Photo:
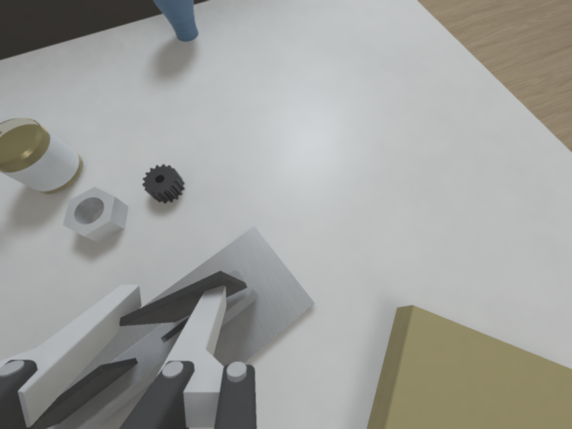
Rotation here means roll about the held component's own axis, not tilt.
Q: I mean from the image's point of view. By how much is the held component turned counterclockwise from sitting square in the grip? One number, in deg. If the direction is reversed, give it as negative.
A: 25
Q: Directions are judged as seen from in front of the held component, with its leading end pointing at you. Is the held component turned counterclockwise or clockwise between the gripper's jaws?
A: clockwise
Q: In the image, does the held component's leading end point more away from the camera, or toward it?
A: away
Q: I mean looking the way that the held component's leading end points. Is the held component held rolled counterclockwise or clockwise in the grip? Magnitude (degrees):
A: counterclockwise, 25°
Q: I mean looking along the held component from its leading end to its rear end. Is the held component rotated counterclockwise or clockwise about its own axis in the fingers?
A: clockwise
